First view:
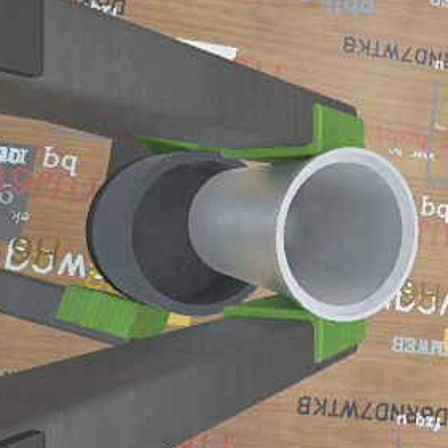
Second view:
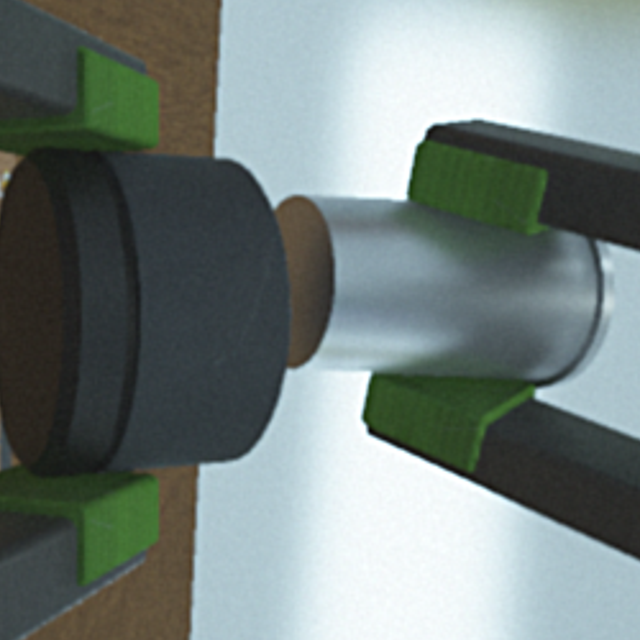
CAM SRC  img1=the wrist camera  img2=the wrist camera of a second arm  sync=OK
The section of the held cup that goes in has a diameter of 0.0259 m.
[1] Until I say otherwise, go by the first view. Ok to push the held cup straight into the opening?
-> Yes. It's lined up and straight, so slide it straight in.
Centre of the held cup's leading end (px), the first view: (240, 222)
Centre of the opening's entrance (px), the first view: (206, 233)
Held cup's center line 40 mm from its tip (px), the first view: (334, 232)
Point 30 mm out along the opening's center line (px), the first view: (267, 238)
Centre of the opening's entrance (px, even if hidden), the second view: (219, 309)
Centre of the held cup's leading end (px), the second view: (291, 281)
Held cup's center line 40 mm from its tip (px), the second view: (508, 290)
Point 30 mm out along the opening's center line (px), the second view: (396, 307)
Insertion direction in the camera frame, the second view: [-0.91, 0.00, -0.41]
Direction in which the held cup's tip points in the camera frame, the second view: [-0.92, -0.03, -0.39]
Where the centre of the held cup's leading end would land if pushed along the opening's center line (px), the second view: (214, 281)
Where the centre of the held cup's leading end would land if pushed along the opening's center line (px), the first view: (217, 220)
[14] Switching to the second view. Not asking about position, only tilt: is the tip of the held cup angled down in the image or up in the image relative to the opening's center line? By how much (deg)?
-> Up, 2°
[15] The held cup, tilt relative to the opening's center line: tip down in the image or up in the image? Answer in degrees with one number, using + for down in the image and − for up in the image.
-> -2
